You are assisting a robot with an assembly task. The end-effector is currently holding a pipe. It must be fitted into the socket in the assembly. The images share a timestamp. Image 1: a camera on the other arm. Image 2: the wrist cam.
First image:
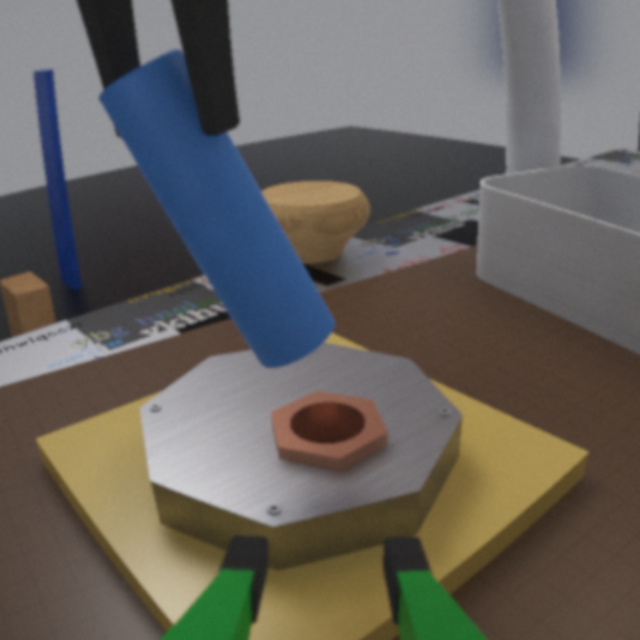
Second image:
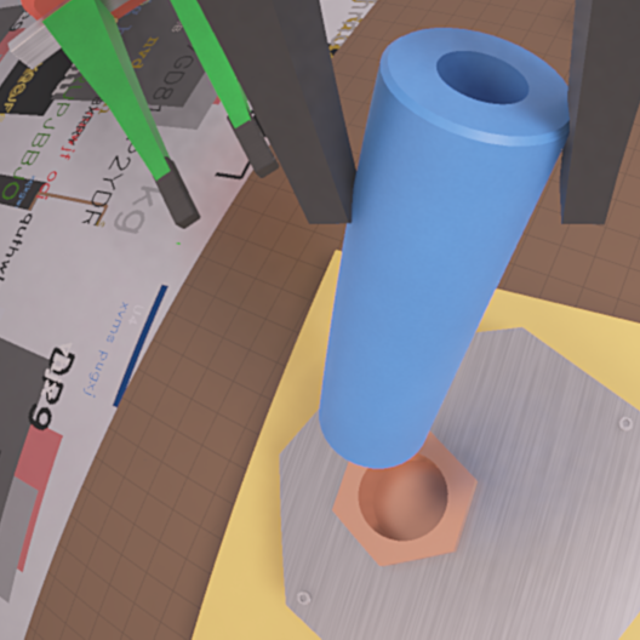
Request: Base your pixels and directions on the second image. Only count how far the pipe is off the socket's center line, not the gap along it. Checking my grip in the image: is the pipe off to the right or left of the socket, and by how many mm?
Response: Right, 0.8 mm

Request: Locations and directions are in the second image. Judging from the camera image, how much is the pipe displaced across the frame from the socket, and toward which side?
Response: 0.8 mm toward the right

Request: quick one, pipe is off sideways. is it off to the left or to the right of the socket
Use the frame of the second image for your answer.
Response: to the right

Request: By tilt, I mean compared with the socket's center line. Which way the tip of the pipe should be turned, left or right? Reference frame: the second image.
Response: It should be turned to the right.

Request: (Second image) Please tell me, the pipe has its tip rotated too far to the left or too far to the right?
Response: Too far to the left.

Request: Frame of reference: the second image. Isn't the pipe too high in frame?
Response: Yes

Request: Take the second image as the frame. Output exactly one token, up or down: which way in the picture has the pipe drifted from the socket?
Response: up

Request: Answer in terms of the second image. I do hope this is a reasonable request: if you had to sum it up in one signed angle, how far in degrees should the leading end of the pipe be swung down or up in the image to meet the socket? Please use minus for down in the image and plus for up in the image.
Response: +15°
